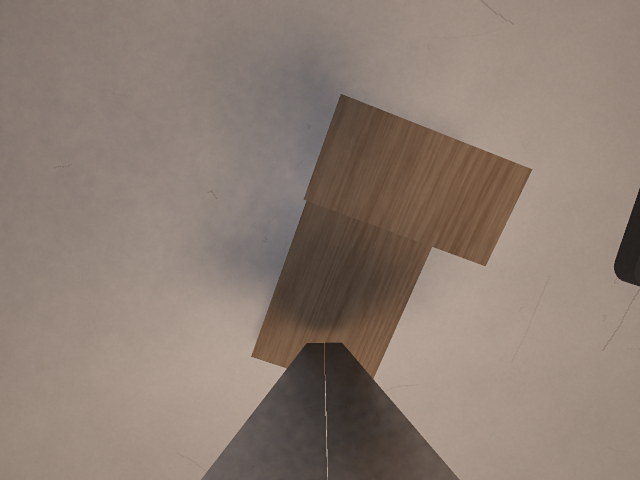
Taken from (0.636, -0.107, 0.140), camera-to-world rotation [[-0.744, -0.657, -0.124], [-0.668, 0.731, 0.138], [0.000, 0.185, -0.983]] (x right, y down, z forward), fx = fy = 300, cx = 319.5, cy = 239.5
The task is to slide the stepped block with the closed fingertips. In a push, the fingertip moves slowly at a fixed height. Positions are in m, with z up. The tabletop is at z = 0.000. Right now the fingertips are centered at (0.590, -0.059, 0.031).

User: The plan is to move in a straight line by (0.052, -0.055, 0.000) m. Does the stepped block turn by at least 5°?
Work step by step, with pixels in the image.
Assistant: The push goes from (324, 352) to (320, 156).
In the image, it goes mostly up.
The center of mass is at (370, 233). Projected to the push's height, it's at (375, 238).
The push's line passes left of the center of mass.
Pushing up, left of the center of mass, turns it clockwise.
Answer: Yes

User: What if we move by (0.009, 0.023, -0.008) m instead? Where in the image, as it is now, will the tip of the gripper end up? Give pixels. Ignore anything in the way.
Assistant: (272, 365)

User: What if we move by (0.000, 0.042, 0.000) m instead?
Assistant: (256, 421)

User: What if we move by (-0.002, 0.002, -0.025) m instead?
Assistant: (323, 327)

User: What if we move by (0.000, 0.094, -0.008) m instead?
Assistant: (189, 479)

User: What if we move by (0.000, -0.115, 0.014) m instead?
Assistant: (584, 116)
